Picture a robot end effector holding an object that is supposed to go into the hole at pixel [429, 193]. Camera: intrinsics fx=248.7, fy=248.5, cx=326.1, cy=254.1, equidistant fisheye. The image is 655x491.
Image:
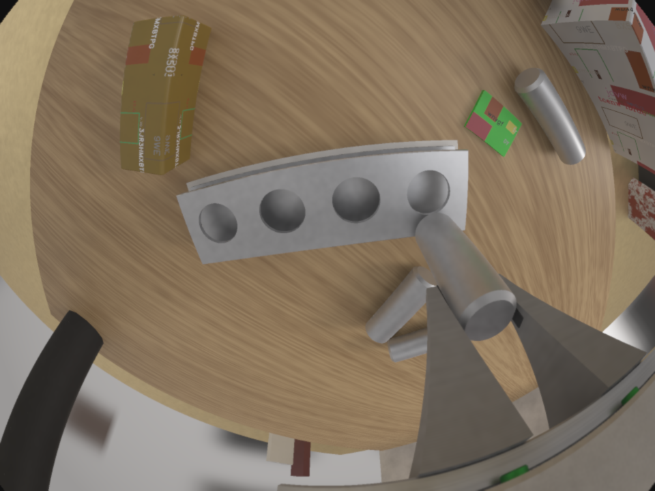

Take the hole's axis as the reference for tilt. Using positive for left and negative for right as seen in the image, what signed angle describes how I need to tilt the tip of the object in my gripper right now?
3°
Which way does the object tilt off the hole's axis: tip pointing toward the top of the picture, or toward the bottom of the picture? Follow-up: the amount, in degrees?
up, 1°
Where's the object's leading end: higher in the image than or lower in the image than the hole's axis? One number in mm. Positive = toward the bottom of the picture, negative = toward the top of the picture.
19
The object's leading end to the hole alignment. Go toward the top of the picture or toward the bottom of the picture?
up
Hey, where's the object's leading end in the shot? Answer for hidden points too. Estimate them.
[434, 231]
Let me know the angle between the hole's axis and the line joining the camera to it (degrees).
26°
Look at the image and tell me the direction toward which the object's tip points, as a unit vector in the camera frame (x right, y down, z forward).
[0.07, -0.51, 0.86]
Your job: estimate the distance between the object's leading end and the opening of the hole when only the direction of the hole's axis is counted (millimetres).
1 mm
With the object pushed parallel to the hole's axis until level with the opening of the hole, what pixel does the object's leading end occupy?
[433, 230]
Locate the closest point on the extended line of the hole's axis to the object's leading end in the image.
[429, 193]
